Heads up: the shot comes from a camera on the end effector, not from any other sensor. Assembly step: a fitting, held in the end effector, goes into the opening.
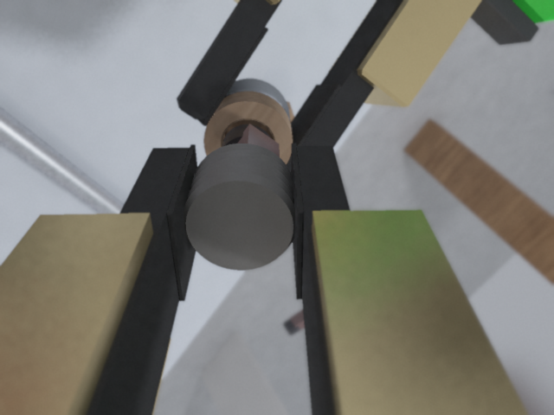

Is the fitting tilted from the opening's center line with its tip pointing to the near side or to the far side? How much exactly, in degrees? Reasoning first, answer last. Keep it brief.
If it were straight, the fitting would be seen about 24° from end-on
It's seen about 24° from end-on
Its tail end leans 24 - 24 = 0°
So: 0 degrees
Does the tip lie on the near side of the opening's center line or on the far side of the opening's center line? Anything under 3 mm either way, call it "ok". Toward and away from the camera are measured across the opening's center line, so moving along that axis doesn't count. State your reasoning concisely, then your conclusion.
Tip at (248, 144), opening at (248, 144)
Gap along the axis ≈ 0.2 mm
Pushed straight in, it lands at (248, 144)
Its miss has a component of 0.1 px to the far side
Scale that way ≈ 3.15 px/mm
Offset = 0.1 / 3.15 = 0.0 mm
So: ok
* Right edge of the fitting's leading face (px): (268, 146)
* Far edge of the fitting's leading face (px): (246, 163)
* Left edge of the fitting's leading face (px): (227, 142)
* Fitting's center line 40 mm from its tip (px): (240, 217)
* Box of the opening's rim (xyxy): [222, 120, 273, 167]
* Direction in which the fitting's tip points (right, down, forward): [-0.01, -0.51, 0.86]
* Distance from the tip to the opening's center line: 0.0 mm
